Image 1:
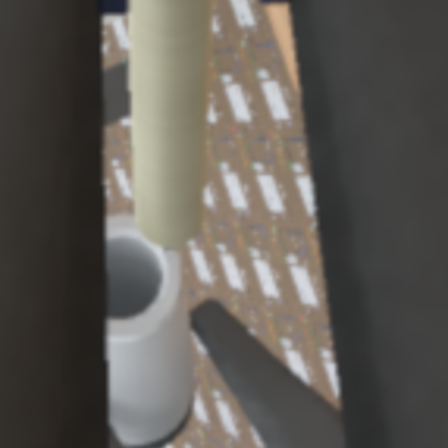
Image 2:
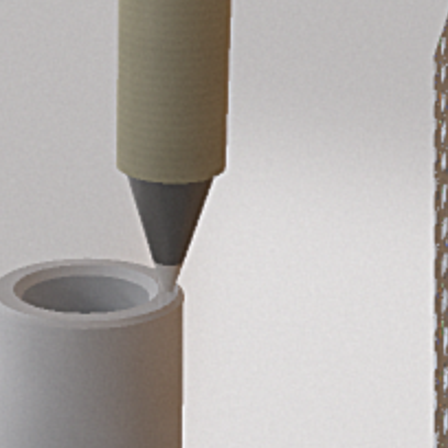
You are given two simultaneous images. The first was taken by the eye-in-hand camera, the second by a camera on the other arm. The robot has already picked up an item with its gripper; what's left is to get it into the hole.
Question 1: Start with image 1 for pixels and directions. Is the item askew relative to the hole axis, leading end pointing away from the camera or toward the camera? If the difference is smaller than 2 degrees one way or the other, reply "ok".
away
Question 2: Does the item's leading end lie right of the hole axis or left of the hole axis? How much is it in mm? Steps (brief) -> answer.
Leading end at (169, 250), hole at (121, 274)
Gap along the axis ≈ 0.2 mm
Pushed straight in, it lands at (169, 251)
Its miss has a component of 50.6 px right
Scale that way ≈ 8.67 px/mm
Offset = 50.6 / 8.67 = 5.8 mm
Answer: right, 5.8 mm
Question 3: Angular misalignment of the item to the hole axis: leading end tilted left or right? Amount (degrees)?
left, 3 degrees
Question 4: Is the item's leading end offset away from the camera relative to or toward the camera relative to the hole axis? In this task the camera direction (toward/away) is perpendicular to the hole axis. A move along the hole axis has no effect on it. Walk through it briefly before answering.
Image 1: leading end at (169, 250), hole at (121, 274)
Image 2: leading end at (167, 290), hole at (85, 287)
Let g be the gap along the axis, d the offset away from image 1's camera, and s the offset to the right in image 1
s ≈ 5.8 mm
In image 1 it looks 1.5 mm out along the axis: 0.44 g + 0.9 d - 0.03 s = 1.5
In image 2 it looks -0.2 mm out along the axis: 0.94 g + 0.29 d - 0.16 s = -0.2
Solving: g = 0.2 mm, d = 1.7 mm
Answer: away
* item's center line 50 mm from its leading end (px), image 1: (170, 14)
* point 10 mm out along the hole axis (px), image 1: (114, 230)
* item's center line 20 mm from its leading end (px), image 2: (174, 24)
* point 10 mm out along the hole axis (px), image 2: (85, 156)
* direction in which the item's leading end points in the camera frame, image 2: [-0.01, 0.97, 0.24]
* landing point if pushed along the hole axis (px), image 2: (167, 292)
